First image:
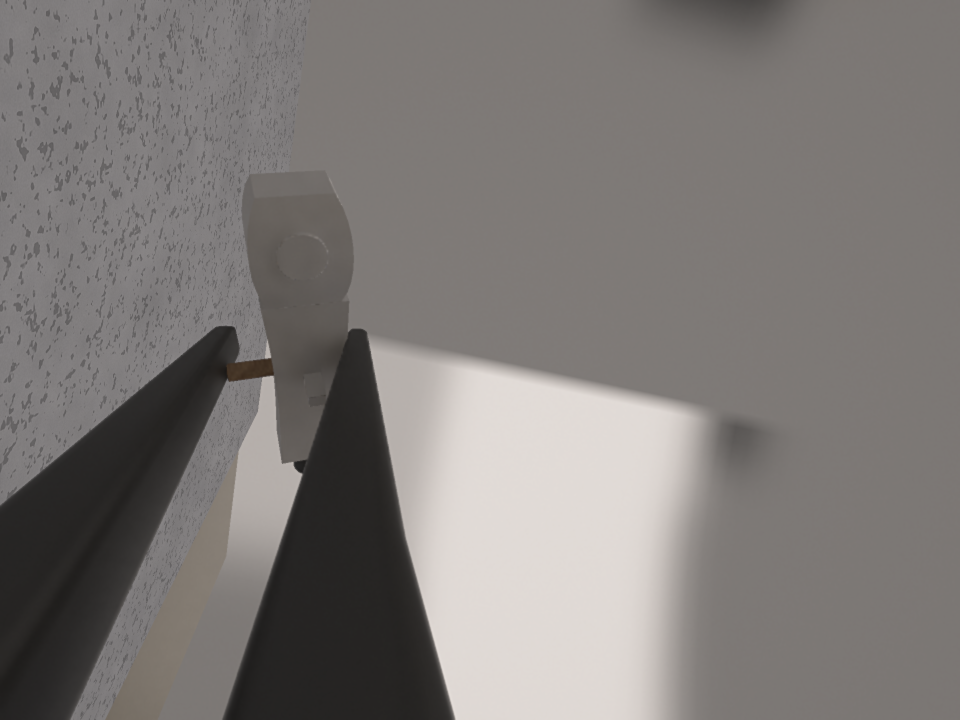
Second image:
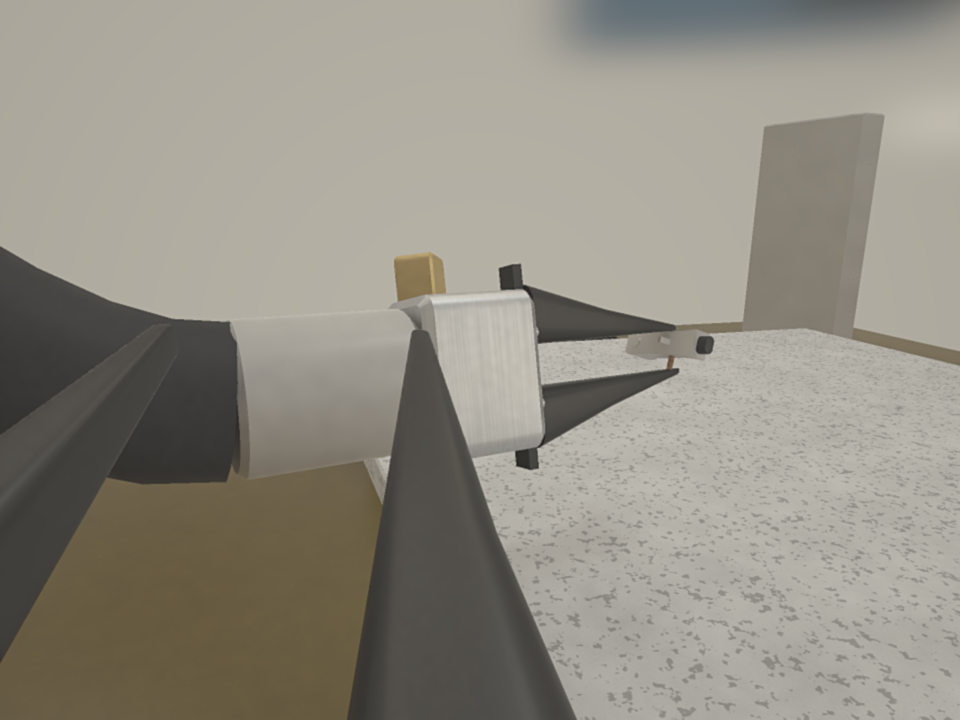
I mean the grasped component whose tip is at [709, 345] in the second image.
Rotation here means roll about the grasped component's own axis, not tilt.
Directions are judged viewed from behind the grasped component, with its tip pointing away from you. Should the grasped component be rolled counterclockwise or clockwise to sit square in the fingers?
clockwise
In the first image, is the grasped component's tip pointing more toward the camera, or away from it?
away
